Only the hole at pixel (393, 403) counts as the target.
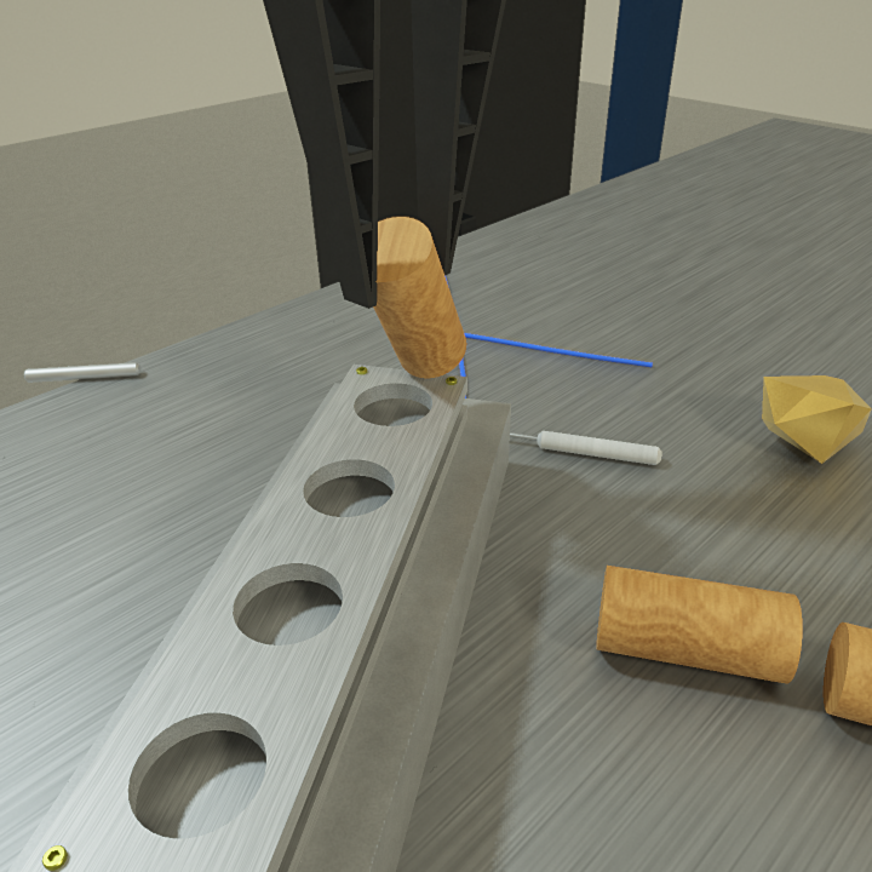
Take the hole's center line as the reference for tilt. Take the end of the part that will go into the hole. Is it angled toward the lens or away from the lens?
Away from the lens

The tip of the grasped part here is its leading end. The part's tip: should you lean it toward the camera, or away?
toward

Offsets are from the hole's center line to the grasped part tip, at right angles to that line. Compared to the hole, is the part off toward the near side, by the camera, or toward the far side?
Toward the far side, 25.9 mm.

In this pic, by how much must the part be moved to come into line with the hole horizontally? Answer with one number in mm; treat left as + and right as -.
+16.3 mm

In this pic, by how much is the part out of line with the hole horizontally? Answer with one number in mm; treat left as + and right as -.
-16.3 mm

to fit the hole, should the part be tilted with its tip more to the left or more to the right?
left

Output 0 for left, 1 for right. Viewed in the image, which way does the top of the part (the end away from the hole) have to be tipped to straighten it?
1

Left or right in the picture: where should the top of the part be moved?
Right
